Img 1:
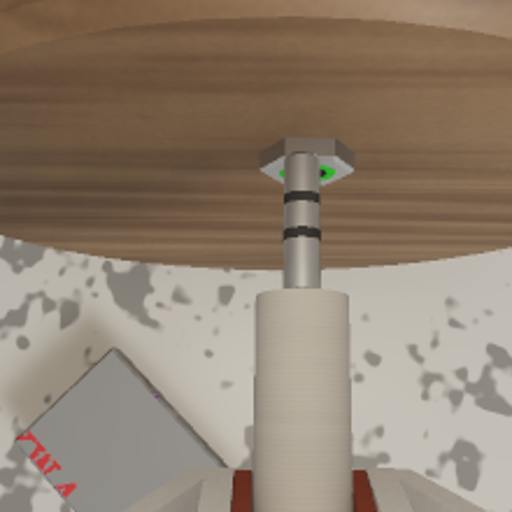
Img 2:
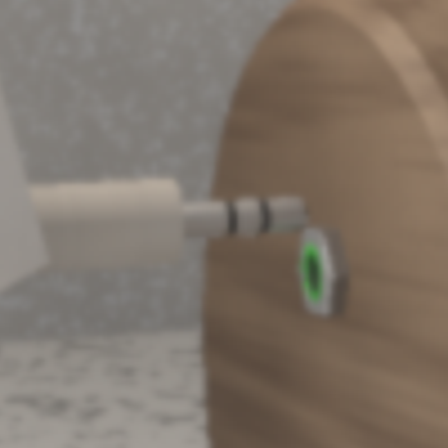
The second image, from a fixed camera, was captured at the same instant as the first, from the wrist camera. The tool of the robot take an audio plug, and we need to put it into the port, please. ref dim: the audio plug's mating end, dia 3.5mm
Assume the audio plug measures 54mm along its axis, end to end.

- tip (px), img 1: (301, 155)
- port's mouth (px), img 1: (307, 173)
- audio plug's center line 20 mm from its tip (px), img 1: (302, 362)
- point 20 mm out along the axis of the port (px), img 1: (309, 363)
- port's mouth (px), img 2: (313, 272)
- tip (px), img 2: (304, 214)
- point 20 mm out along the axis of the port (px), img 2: (124, 291)
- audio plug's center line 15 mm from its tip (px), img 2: (163, 222)
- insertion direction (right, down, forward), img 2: [0.96, -0.11, 0.27]
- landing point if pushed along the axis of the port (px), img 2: (306, 213)
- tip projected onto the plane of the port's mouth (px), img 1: (301, 153)
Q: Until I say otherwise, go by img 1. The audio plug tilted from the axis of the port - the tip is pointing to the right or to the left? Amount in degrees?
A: 0°
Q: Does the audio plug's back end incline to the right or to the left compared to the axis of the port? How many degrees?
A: 0°
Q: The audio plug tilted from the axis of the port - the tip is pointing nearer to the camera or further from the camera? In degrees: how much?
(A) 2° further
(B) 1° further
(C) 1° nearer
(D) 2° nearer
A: A
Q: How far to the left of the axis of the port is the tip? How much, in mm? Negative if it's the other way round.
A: 1
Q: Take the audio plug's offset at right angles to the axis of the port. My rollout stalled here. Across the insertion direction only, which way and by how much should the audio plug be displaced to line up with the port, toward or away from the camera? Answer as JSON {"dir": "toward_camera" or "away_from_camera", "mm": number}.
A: {"dir": "away_from_camera", "mm": 6}
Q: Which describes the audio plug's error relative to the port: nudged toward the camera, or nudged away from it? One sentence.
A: It's nudged toward the camera.
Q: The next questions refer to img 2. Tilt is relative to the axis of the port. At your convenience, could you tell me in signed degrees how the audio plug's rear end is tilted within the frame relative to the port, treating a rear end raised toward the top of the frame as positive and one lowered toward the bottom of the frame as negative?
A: +2°
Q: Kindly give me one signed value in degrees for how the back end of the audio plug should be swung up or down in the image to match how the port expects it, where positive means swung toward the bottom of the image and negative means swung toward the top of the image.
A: +2°
